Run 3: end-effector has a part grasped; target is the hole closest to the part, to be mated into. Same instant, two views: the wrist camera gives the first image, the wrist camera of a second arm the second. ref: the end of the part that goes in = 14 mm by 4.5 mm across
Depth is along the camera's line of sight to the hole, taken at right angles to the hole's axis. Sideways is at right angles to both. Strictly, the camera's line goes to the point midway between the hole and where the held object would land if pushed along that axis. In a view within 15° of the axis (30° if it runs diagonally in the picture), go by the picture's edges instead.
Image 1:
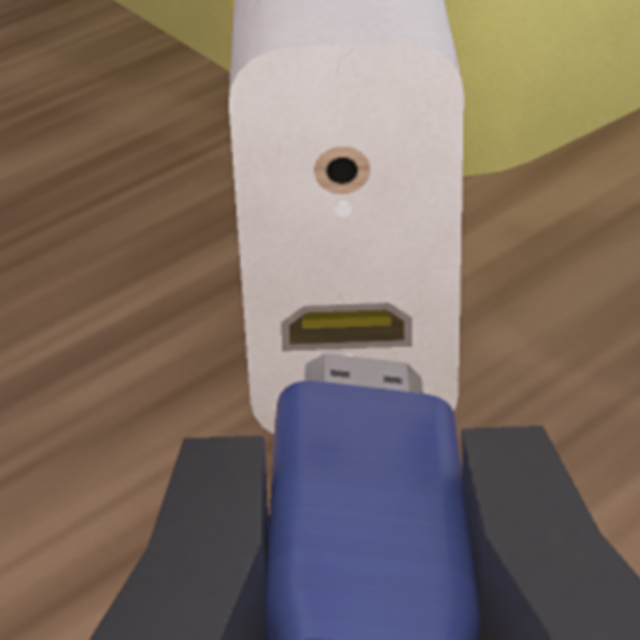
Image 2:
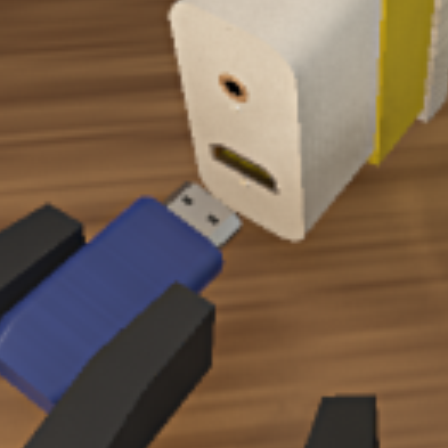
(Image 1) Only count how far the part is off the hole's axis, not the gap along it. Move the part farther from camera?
Yes
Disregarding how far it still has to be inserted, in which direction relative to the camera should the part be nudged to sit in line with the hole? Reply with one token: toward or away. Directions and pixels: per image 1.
away
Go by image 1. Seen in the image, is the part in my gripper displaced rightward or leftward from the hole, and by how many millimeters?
Rightward, 1.6 mm
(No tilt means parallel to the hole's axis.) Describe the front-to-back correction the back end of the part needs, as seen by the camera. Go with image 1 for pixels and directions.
Leaning away from the camera
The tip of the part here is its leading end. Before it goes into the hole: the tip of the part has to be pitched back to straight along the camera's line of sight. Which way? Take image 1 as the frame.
Toward the lens
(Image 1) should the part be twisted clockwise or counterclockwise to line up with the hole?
counterclockwise
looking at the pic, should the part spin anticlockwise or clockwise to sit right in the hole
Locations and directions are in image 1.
anticlockwise
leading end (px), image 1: (363, 372)
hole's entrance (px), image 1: (346, 326)
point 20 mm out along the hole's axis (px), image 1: (354, 434)
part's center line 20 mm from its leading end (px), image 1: (366, 476)
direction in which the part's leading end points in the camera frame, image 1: [0.05, -0.42, 0.91]
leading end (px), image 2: (214, 203)
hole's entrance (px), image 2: (243, 166)
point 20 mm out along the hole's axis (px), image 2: (179, 236)
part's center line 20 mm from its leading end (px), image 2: (141, 270)
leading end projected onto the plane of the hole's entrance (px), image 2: (249, 164)
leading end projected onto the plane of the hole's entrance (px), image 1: (358, 315)
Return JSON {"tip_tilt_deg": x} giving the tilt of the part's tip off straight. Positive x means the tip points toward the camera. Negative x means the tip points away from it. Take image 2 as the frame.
{"tip_tilt_deg": -4}
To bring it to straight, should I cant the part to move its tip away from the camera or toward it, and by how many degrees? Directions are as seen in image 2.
Tip toward the camera, 4°
